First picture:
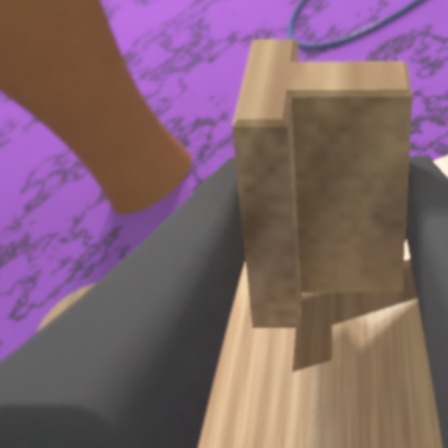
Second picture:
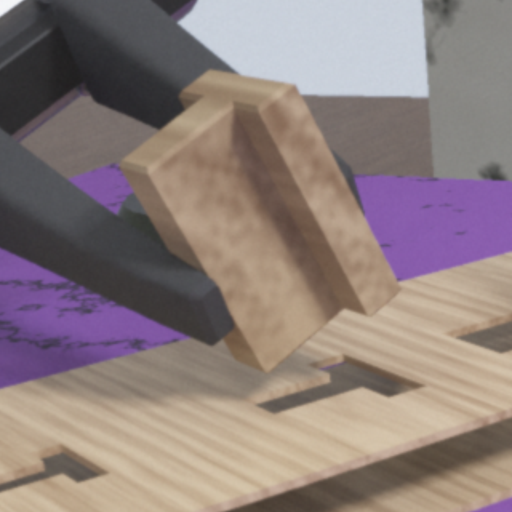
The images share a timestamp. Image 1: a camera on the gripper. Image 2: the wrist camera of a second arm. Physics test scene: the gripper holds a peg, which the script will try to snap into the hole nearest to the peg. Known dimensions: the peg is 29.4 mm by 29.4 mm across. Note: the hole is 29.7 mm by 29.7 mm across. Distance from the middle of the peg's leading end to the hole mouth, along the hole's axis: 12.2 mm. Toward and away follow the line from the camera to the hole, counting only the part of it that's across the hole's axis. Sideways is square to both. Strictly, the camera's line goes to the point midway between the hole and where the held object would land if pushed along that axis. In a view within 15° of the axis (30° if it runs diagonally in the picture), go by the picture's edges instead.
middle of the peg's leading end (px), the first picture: [330, 274]
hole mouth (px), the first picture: [356, 296]
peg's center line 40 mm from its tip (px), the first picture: [327, 114]
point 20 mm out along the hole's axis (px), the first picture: [316, 235]
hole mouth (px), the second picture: [322, 387]
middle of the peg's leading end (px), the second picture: [307, 323]
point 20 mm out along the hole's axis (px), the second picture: [312, 289]
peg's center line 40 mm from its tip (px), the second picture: [212, 156]
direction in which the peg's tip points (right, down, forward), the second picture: [0.42, 0.72, 0.55]
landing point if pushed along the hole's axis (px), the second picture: [312, 382]
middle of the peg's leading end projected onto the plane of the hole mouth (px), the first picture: [354, 311]
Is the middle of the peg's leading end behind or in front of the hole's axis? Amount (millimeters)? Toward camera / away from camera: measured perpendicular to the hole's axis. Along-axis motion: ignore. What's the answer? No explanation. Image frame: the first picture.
in front, 3 mm
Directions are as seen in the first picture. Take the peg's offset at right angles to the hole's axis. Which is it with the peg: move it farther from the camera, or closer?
Move it farther from the camera, 3 mm.
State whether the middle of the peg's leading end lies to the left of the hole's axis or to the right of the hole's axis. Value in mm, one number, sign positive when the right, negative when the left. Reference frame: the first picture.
-2
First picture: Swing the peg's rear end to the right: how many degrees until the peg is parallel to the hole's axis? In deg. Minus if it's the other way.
-23
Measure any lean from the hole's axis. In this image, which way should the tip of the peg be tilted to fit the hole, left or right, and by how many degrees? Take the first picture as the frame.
Right, 23 degrees
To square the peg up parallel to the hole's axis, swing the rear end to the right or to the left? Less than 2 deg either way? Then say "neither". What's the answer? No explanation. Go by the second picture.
right
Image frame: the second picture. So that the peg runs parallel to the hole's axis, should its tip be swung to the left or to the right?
left
